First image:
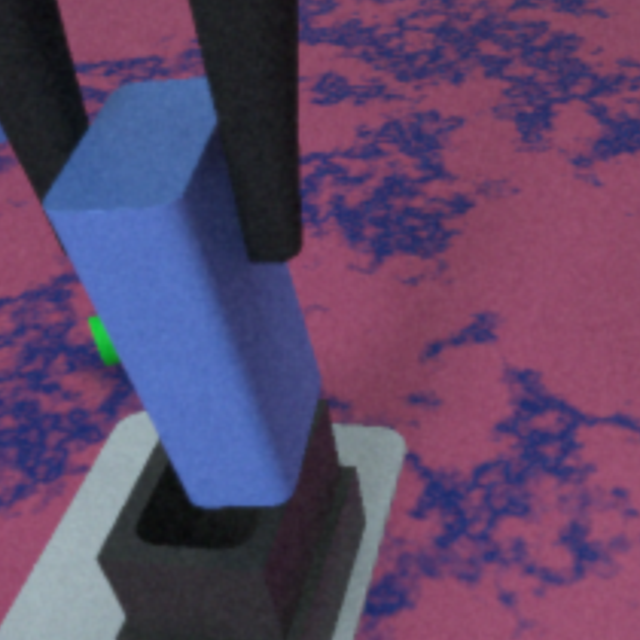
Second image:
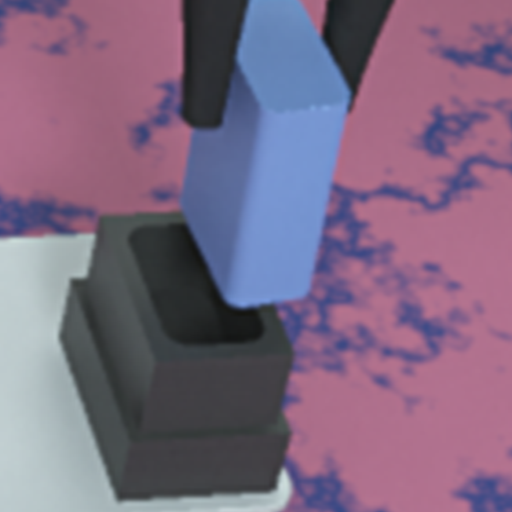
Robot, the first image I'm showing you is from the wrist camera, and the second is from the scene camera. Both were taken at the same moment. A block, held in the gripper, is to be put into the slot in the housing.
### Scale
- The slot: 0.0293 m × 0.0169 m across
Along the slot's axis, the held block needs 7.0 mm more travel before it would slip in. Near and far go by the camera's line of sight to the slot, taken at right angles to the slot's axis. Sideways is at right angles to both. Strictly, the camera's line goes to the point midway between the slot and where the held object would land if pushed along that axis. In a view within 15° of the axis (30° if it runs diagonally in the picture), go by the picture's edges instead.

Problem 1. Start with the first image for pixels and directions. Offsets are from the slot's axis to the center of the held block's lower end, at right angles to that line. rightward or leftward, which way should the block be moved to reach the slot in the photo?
leftward
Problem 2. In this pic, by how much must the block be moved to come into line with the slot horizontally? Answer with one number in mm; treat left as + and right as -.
+7 mm
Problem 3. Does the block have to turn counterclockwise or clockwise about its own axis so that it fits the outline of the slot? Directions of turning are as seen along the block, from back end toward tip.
Clockwise
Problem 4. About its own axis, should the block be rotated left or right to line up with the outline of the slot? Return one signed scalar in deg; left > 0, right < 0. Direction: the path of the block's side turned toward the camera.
4
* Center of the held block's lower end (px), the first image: [258, 435]
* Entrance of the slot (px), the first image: [219, 472]
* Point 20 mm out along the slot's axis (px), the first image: [182, 360]
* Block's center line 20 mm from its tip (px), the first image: [213, 317]
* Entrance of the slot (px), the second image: [195, 283]
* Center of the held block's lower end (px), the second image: [243, 245]
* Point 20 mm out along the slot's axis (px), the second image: [217, 191]
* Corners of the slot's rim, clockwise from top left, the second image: [122, 226], [221, 221], [271, 341], [169, 347]
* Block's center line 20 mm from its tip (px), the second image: [260, 156]
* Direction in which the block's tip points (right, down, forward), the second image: [0.03, 0.71, 0.70]
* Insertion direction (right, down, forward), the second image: [-0.02, 0.75, 0.67]
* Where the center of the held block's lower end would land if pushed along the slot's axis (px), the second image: [236, 276]
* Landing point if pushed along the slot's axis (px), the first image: [269, 471]
